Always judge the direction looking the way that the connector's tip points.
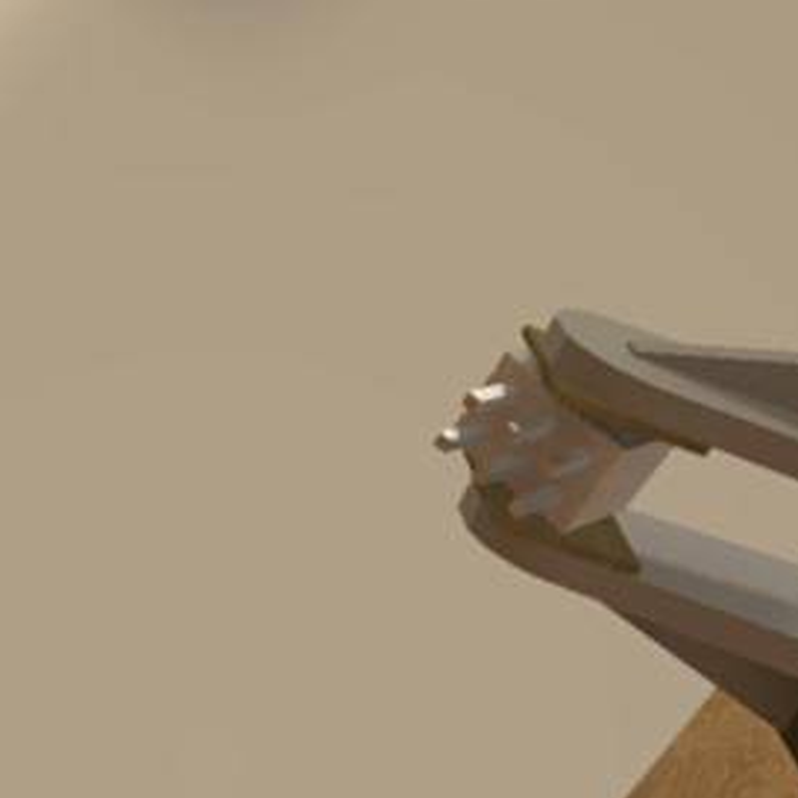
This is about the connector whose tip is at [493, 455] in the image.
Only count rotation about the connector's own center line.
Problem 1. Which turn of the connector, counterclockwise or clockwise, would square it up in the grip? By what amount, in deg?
clockwise, 9°
